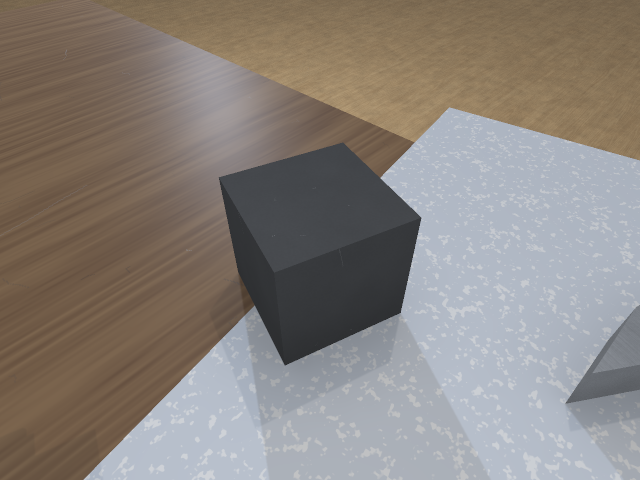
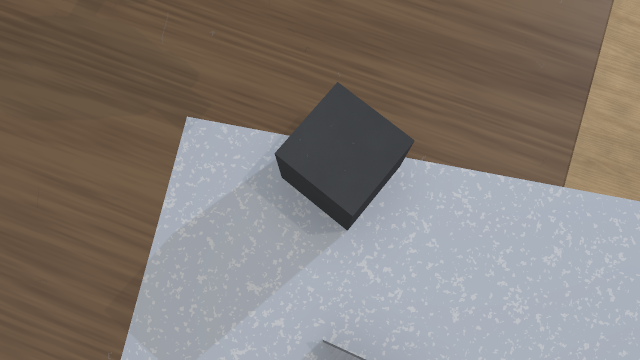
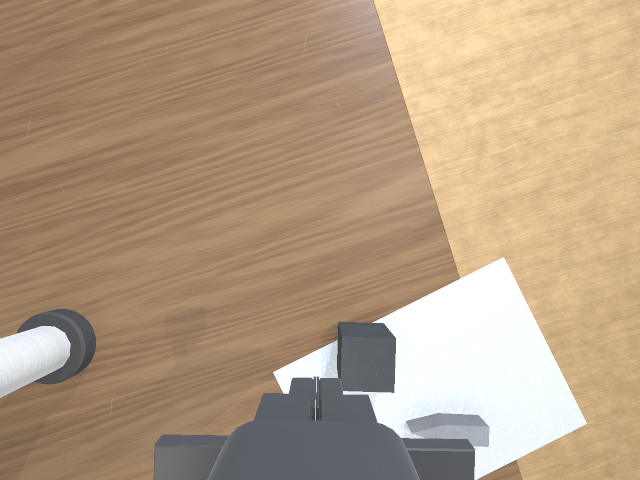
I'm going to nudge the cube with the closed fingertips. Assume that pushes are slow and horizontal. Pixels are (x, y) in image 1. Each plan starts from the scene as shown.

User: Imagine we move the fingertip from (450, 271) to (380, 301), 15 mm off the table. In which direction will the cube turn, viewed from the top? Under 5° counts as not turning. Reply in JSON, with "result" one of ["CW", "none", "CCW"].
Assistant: {"result": "CW"}

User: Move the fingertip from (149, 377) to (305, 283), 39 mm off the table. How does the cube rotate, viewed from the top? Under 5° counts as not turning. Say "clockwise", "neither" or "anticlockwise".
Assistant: anticlockwise

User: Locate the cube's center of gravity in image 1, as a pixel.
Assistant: (315, 249)

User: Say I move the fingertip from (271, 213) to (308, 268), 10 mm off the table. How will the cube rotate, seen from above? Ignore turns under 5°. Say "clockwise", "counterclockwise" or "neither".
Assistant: neither

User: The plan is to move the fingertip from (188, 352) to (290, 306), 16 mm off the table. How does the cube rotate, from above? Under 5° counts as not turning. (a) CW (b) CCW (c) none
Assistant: b
